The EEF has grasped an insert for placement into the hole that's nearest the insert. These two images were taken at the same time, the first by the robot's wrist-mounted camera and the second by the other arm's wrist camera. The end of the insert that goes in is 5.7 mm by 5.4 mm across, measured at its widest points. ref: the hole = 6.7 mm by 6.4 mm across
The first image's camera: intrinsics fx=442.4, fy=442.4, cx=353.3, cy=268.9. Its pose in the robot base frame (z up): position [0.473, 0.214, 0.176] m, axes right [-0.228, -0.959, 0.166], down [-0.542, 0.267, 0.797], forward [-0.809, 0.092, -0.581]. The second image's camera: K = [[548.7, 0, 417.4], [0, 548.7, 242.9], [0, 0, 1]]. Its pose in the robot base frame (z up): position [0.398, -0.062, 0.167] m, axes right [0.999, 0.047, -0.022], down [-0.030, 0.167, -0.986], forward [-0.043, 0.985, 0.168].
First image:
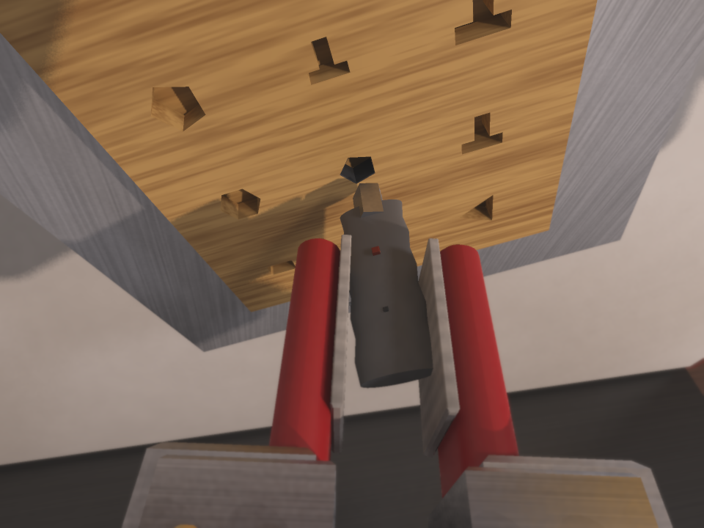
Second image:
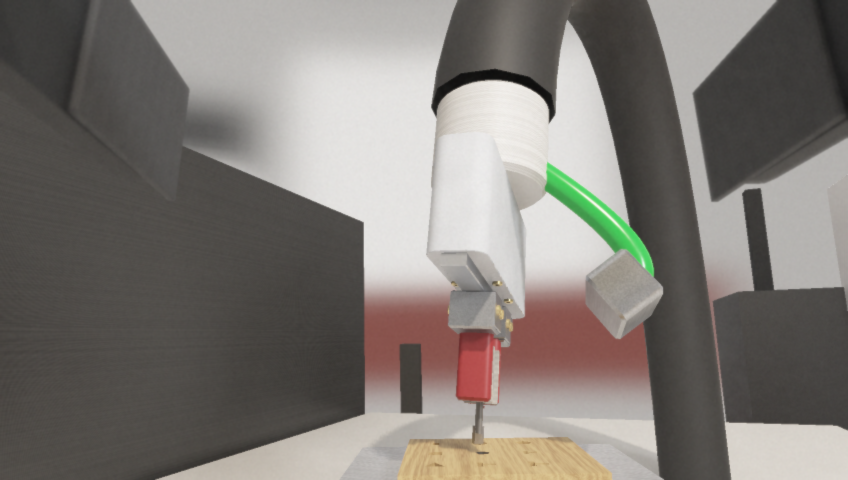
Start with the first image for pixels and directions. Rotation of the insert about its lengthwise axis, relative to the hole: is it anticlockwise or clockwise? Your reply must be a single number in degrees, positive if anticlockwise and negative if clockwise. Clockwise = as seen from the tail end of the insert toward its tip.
2
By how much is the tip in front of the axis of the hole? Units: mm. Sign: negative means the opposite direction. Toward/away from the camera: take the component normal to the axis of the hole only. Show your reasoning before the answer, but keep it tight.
The first image: tip at [367, 192], hole at [358, 169]
The second image: tip at [477, 443], hole at [482, 452]
Let g be the gap along the axis, d the offset away from the first image's camera, and s the offset to the right in the first image
s ≈ 0.6 mm
In the first image it looks 4.6 mm out along the axis: 0.67 g + 0.74 d = 4.6
In the second image it looks 4.3 mm out along the axis: 0.98 g - 0.01 d - 0.2 s = 4.3
Solving: g = 4.5 mm, d = 2.1 mm
So: -2.1
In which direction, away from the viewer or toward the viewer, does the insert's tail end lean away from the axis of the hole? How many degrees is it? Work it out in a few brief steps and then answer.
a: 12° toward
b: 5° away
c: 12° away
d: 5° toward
If it were straight, the insert would be seen about 45° from end-on
It's seen about 40° from end-on
Its tail end leans 45 - 40 = 5° toward the viewer, so its tip points away from the viewer
So: d
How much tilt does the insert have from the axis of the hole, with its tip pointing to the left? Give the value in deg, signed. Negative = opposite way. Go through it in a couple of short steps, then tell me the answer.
Tip at [367, 192]
30 mm back along its center line: [390, 325]
If it were straight, that would be at [404, 331]
The difference has a component of 12.1 px to the left
At about 6.74 px/mm, that's 12.1 / 6.74 = 1.8 mm
Its tail end leans asin(1.8 / 30) = 3° that way, so its tip points to the right
So: -3
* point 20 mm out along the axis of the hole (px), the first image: [378, 249]
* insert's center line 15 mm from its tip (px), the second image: [479, 411]
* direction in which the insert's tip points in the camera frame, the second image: [-0.07, 0.97, -0.22]
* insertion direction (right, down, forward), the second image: [0.02, 0.99, -0.17]
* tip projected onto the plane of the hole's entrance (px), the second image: [478, 453]
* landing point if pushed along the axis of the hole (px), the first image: [363, 176]
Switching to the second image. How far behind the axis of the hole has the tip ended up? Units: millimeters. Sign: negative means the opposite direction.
-0.7
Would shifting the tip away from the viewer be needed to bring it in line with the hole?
yes
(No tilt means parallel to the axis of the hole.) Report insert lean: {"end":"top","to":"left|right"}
{"end":"top","to":"right"}
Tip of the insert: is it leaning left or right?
Left.
